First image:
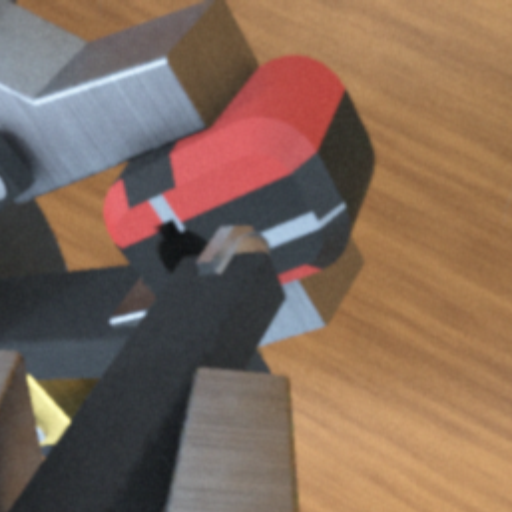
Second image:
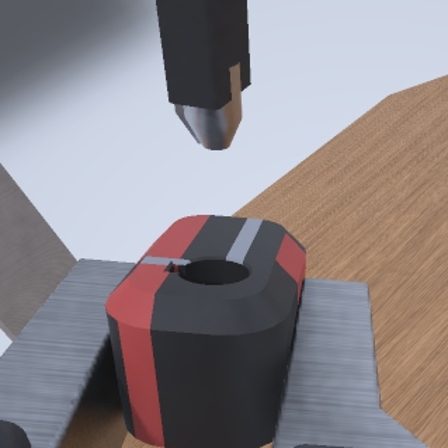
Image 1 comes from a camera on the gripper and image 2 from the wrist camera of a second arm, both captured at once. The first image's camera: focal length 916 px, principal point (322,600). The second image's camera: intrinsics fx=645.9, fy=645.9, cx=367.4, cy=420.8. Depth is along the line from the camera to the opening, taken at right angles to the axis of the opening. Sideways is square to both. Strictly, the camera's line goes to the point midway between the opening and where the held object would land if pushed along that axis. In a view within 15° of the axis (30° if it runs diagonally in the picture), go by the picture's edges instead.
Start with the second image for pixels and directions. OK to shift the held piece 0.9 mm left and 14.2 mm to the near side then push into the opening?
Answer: Not yet. Tilt the held piece's rear end 2° right and 8° to the far side, pivoting on its tip. Twist it 11° counterclockwise, as seen from its rear end. Then make that move, and guide it straight in.
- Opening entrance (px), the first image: (187,259)
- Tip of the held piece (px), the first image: (256,244)
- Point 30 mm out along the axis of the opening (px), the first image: (87,444)
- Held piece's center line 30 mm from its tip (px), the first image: (113,468)
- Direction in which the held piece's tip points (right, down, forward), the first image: [0.35, -0.80, 0.49]
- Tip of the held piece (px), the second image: (216,145)
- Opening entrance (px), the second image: (214,269)
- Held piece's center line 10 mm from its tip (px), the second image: (207,43)
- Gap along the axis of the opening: 8.6 mm
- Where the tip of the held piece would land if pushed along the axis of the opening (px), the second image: (220,222)
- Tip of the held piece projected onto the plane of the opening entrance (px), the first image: (278,196)
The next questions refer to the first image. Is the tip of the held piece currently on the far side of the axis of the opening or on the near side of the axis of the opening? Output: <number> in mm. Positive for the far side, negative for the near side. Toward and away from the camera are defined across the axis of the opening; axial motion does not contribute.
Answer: -13.1
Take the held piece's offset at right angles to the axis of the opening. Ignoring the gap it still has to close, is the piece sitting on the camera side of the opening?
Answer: Yes
